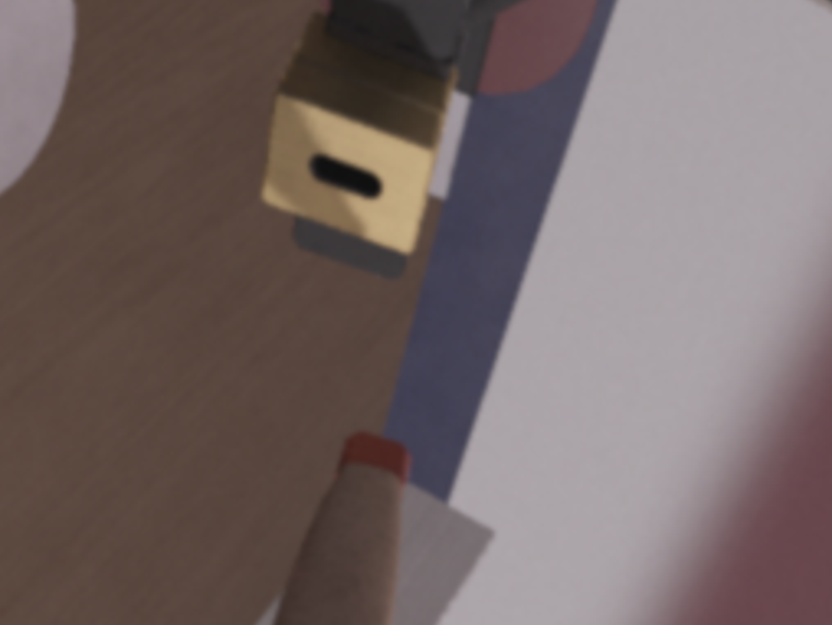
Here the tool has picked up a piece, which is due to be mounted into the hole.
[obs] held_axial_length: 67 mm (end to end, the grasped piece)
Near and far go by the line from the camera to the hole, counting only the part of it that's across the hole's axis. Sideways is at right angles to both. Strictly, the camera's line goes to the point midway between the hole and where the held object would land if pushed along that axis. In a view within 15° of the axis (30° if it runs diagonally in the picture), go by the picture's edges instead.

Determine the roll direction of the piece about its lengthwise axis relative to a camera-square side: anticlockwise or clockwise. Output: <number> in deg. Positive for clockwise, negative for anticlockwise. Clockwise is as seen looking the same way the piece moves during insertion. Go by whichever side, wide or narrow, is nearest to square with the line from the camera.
-3
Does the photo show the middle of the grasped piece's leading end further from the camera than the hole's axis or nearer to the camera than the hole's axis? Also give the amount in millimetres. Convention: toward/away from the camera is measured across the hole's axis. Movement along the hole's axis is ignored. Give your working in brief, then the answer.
Tip at (379, 443), hole at (346, 176)
Gap along the axis ≈ 25.0 mm
Pushed straight in, it lands at (409, 326)
Its miss has a component of 112.8 px further from the camera
Scale that way ≈ 7.7 px/mm
Offset = 112.8 / 7.7 = 14.6 mm
Answer: further, 14.6 mm
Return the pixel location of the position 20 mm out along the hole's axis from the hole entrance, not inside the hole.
(315, 265)
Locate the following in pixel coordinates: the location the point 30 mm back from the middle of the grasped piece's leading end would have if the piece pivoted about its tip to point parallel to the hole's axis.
(335, 619)
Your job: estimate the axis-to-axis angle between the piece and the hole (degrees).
0°
